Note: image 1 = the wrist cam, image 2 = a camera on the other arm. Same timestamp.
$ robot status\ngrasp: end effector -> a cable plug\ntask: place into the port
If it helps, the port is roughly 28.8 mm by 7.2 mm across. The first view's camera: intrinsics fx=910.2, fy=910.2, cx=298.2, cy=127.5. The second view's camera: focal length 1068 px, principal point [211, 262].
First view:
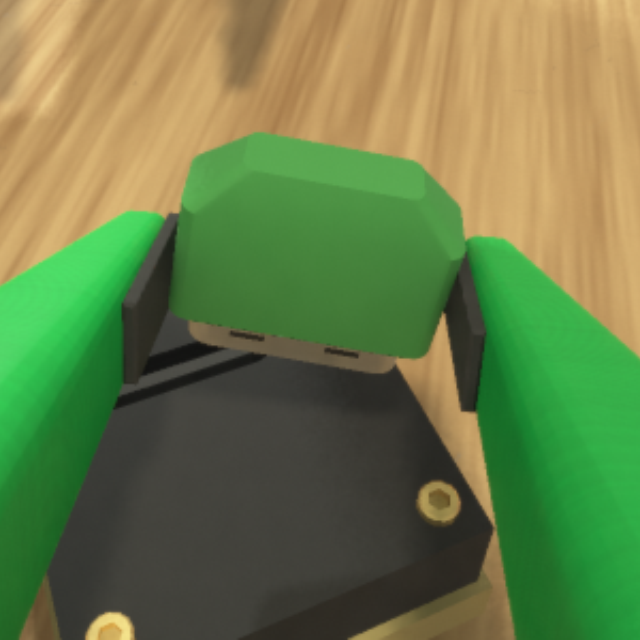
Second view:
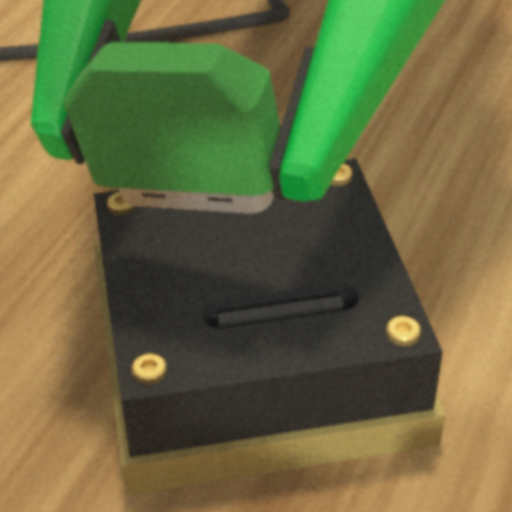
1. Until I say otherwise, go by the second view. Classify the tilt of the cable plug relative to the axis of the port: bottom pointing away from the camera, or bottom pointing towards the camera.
Away

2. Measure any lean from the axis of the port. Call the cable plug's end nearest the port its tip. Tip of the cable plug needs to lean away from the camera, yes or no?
No

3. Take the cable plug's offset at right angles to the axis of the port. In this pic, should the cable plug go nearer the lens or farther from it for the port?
Nearer

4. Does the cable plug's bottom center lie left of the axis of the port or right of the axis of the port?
Left

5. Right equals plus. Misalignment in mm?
-14.6 mm

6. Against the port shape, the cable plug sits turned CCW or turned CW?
CW

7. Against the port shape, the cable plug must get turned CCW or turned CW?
CCW

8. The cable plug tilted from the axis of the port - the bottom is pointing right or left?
Right

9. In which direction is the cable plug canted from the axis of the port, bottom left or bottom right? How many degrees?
Right, 9 degrees
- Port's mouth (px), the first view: [180, 366]
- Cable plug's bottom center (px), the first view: [292, 340]
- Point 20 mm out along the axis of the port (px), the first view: [172, 279]
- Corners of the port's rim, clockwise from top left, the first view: [83, 377], [259, 321], [276, 355], [94, 416]
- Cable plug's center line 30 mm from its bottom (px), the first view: [335, 166]
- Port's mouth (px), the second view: [280, 305]
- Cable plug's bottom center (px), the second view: [196, 197]
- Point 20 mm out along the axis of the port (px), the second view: [281, 221]
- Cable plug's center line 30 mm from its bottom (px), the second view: [156, 58]
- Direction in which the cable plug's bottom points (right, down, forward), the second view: [0.20, 0.70, 0.69]
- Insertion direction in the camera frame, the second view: [0.04, 0.74, 0.67]
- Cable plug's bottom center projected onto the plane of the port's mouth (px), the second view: [200, 265]
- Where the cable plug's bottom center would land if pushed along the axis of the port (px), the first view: [290, 411]
